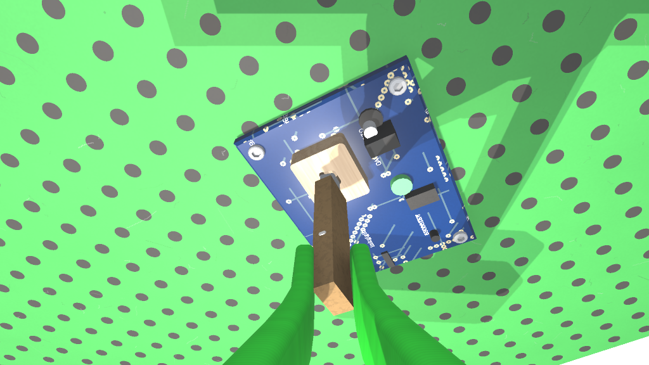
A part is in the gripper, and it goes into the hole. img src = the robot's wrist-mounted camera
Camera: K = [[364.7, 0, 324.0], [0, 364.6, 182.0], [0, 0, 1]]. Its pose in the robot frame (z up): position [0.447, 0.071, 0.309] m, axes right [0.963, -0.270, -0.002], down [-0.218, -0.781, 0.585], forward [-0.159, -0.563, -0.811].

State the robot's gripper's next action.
It's lined up and straight, so push it straight in.

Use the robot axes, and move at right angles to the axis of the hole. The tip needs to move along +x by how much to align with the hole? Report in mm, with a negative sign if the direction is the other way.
0.1

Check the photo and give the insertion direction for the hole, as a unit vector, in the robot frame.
[0.00, 0.00, -1.00]

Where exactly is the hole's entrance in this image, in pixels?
(330, 179)

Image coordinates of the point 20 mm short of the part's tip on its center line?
(331, 222)

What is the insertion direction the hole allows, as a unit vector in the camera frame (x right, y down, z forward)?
[0.00, -0.59, 0.81]

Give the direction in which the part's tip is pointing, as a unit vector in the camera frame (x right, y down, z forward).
[0.00, -0.58, 0.81]

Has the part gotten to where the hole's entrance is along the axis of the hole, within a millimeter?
yes

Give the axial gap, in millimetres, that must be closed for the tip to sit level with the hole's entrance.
0.2 mm

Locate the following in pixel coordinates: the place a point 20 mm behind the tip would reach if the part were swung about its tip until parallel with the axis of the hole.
(331, 222)

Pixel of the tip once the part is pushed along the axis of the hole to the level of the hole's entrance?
(330, 180)
